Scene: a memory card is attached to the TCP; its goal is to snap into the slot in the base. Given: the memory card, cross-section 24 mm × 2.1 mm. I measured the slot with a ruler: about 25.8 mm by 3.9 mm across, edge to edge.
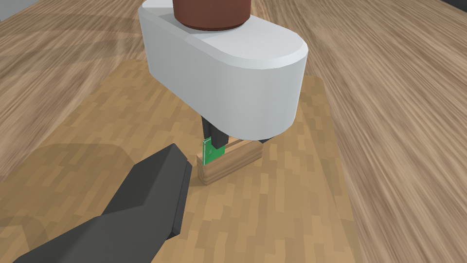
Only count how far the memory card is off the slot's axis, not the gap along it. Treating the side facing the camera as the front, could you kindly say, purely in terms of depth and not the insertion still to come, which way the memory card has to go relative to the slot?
Toward the back
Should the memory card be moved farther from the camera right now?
Yes
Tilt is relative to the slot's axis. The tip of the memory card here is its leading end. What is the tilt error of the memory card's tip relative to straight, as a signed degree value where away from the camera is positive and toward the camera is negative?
+6°
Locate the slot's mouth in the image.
[233, 142]
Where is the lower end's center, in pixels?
[213, 158]
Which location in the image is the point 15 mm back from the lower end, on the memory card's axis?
[214, 148]
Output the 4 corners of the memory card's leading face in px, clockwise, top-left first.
[202, 164], [223, 152], [224, 153], [203, 165]
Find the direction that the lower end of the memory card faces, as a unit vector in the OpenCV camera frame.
[-0.09, 0.69, 0.71]
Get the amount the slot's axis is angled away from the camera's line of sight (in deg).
48 degrees
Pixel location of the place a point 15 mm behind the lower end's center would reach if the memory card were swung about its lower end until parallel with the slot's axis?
[213, 146]
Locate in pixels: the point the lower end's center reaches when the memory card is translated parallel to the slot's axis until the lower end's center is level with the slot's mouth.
[213, 160]
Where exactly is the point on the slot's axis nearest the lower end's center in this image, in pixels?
[233, 141]
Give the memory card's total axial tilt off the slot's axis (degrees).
7 degrees
